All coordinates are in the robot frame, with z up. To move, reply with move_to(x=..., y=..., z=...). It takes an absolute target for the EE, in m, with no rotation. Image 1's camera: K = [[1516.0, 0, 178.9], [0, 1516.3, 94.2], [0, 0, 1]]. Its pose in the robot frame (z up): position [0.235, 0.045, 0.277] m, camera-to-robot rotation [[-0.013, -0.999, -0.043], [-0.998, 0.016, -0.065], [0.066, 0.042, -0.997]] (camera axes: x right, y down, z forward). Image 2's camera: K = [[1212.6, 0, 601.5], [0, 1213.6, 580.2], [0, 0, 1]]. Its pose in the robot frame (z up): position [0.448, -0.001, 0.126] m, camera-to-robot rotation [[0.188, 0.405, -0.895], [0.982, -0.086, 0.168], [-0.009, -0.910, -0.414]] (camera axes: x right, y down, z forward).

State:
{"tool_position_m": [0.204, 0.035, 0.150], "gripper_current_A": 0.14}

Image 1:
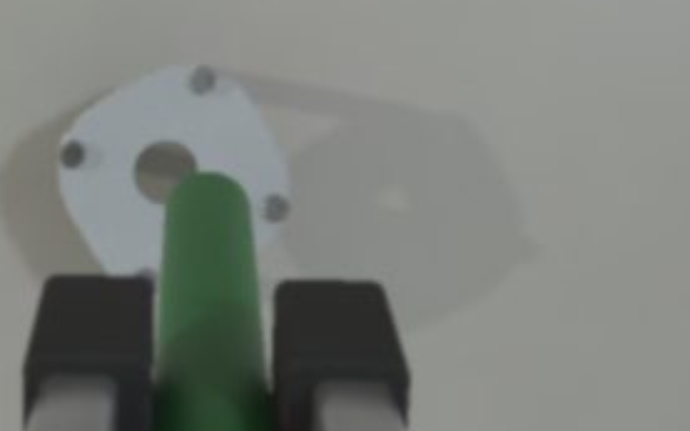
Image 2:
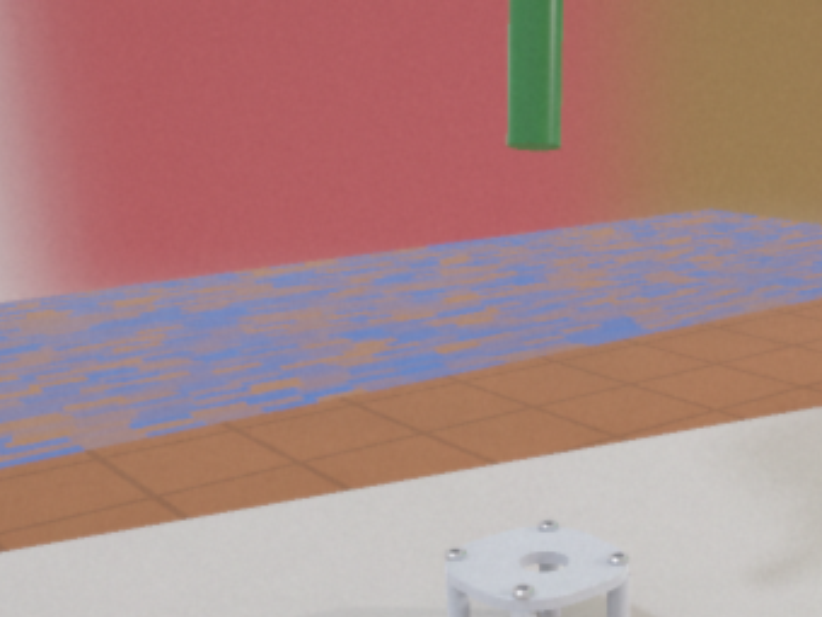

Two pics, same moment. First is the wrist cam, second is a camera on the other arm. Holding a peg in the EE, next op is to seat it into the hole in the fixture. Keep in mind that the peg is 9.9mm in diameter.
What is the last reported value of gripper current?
0.14 A
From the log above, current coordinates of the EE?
[0.204, 0.035, 0.150]
